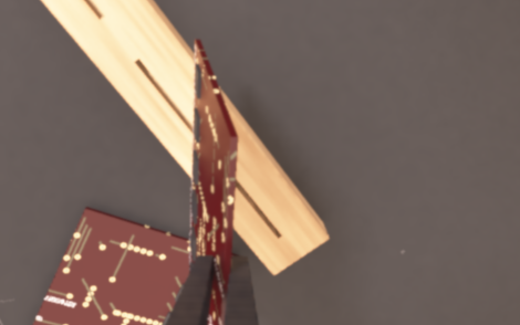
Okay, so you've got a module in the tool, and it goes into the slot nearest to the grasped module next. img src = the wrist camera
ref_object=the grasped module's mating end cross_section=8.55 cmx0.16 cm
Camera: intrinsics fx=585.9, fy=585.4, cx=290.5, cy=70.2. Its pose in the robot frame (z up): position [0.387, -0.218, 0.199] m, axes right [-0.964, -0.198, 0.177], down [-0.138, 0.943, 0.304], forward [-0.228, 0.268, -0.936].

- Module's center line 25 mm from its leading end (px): (204, 208)
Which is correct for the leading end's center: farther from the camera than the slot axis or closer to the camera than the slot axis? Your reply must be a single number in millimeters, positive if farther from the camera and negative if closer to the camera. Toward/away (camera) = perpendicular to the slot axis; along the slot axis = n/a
-4.1
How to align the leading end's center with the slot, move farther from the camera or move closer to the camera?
Farther
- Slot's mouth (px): (213, 155)
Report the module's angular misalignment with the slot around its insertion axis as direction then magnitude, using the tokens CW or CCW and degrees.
CW 37
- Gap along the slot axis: 12.9 mm
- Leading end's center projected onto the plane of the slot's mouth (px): (193, 146)
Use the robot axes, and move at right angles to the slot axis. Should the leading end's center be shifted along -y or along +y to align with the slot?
+y
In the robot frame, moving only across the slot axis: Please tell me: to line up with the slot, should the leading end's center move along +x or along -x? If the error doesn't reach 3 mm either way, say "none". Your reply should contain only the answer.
-x
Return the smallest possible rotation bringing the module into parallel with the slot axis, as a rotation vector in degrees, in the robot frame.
[3, 6, 0]
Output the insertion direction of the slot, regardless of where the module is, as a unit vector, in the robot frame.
[0.00, 0.00, -1.00]
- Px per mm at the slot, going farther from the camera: 2.6
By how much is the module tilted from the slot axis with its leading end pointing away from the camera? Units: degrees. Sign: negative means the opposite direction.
-5
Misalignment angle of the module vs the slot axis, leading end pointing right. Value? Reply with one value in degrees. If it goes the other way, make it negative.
-5
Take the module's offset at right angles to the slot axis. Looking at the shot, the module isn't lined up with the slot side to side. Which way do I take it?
Right
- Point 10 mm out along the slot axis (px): (215, 168)
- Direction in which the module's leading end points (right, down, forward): [-0.26, -0.37, 0.89]
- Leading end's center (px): (194, 163)
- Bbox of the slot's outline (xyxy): [137, 62, 280, 235]
